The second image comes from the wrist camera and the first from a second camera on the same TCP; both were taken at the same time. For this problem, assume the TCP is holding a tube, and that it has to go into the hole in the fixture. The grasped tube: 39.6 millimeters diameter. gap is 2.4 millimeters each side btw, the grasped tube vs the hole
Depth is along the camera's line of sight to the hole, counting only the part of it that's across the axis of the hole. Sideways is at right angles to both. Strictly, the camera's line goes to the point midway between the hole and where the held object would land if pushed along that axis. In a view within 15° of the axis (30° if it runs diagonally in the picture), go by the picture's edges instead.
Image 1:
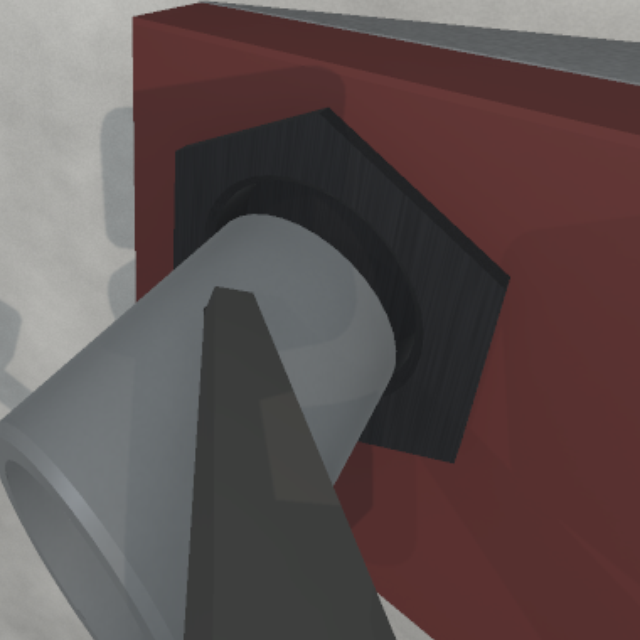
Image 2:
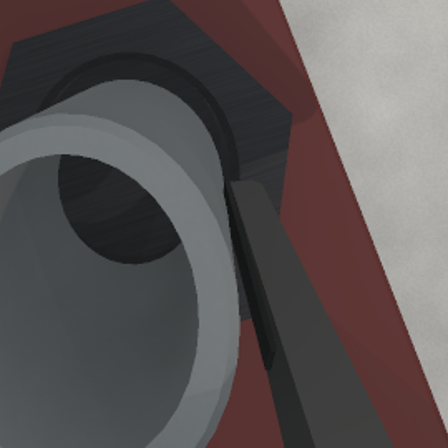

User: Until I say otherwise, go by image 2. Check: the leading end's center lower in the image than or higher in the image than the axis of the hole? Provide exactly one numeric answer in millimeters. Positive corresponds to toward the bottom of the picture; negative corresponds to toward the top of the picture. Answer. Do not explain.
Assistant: 1.5

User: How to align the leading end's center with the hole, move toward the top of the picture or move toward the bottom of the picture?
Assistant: Up

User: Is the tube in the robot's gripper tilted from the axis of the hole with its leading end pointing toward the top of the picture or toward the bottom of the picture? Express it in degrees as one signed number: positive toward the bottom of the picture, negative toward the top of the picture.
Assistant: 0

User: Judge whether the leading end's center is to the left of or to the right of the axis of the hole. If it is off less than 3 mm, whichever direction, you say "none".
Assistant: none
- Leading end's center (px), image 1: (293, 306)
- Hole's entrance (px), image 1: (297, 288)
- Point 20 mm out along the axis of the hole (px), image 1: (240, 352)
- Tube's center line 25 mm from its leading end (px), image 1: (211, 406)
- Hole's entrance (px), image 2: (129, 166)
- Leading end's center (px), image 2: (128, 179)
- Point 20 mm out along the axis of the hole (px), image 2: (126, 193)
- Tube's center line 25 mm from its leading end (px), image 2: (106, 221)
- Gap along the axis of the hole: 4.1 mm
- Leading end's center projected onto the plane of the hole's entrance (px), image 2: (128, 174)
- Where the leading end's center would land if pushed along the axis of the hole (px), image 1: (303, 294)

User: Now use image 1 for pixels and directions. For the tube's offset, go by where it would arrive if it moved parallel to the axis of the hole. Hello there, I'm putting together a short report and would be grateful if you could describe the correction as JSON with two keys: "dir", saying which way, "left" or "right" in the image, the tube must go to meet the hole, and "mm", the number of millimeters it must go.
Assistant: {"dir": "left", "mm": 1.5}

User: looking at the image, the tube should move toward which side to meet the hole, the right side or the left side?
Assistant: the left side

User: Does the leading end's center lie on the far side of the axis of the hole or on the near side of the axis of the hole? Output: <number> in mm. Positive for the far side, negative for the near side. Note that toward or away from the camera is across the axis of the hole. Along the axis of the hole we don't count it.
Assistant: 0.0
